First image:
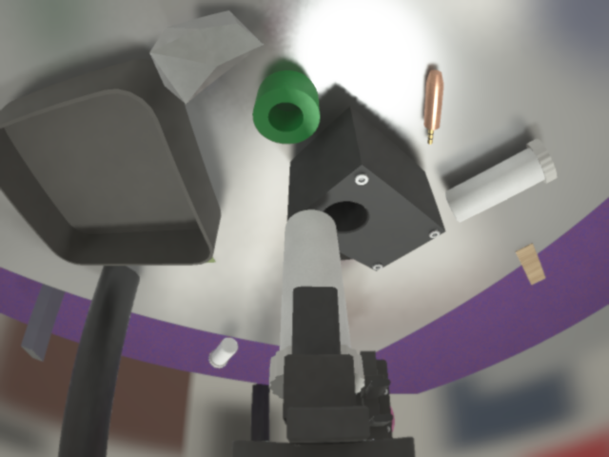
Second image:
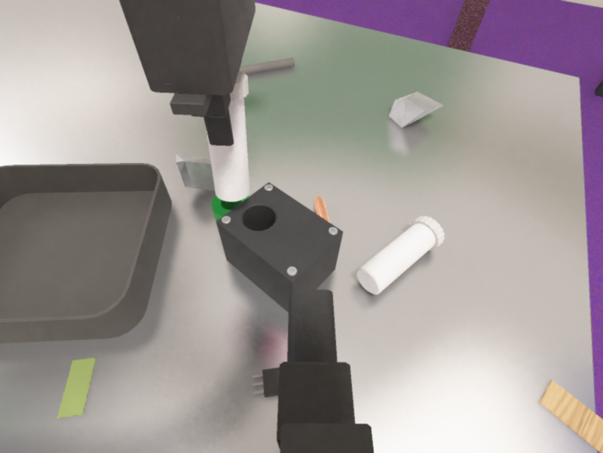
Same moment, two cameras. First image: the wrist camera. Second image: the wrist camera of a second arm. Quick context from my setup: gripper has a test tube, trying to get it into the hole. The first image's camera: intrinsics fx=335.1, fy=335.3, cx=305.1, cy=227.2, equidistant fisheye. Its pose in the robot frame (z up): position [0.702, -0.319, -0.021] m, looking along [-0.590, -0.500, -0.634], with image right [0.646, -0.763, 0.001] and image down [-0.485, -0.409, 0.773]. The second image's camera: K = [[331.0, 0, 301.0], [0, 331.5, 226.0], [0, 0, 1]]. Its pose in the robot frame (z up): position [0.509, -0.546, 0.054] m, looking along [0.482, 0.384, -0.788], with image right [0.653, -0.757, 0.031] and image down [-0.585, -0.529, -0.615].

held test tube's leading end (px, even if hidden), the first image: (310, 229)
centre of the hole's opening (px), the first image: (344, 218)
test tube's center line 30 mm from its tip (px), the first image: (312, 275)
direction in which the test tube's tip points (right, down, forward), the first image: [-0.02, -0.63, 0.78]
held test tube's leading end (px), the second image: (232, 192)
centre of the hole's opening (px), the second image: (259, 217)
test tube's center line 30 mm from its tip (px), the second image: (229, 155)
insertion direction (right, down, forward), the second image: [-0.03, 0.62, 0.79]
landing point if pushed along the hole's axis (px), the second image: (235, 206)
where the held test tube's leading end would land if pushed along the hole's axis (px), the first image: (310, 205)
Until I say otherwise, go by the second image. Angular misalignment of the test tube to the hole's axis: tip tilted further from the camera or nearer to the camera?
nearer
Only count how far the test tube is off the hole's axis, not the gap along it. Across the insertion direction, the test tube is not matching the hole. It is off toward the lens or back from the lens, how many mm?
Back from the lens, 13.5 mm.
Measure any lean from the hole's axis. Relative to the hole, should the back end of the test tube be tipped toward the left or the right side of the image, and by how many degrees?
Toward the left side, 3 degrees
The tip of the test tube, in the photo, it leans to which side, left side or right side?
left
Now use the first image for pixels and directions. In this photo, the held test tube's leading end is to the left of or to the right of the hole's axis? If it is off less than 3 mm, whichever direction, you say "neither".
left
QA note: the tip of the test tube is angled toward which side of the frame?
Left
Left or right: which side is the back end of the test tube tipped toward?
Right
